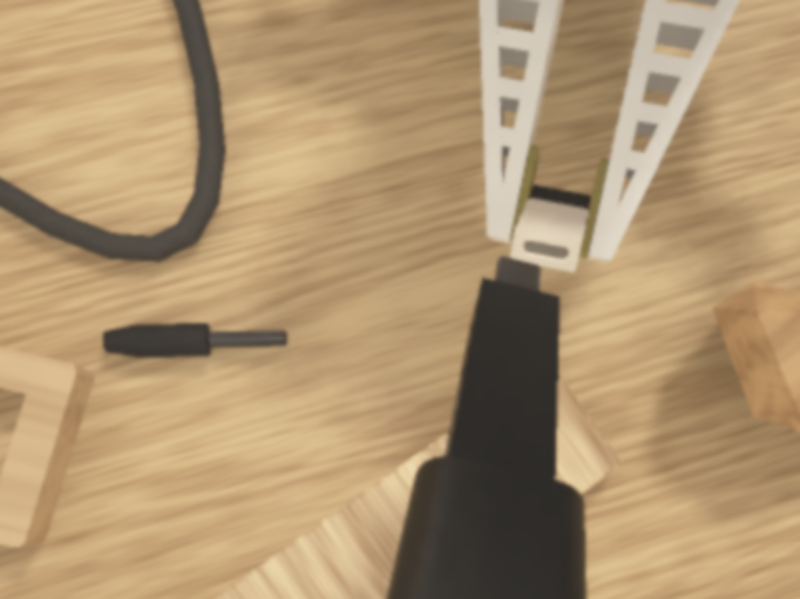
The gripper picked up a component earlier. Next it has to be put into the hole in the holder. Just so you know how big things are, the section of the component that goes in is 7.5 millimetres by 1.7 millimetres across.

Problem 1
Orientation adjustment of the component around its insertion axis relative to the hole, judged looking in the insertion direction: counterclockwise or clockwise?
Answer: counterclockwise

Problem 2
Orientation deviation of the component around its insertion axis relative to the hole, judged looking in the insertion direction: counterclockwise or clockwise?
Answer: clockwise

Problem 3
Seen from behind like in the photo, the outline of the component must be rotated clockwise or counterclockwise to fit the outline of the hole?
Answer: counterclockwise

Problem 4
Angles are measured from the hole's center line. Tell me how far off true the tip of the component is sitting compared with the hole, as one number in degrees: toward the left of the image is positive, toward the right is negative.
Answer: 6.5°

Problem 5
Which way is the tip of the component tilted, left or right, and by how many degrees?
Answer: Left, 6.5 degrees

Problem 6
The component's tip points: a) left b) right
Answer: a

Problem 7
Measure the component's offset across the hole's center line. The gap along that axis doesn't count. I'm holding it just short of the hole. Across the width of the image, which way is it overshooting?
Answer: To the left.

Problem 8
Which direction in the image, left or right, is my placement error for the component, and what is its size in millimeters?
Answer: Left, 3.5 mm

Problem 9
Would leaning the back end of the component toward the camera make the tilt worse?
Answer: No

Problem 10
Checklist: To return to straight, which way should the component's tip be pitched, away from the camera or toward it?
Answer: The tip should be pitched 2.7° away from the camera.

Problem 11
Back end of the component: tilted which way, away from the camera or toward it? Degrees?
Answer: Away from the camera, 2.7°
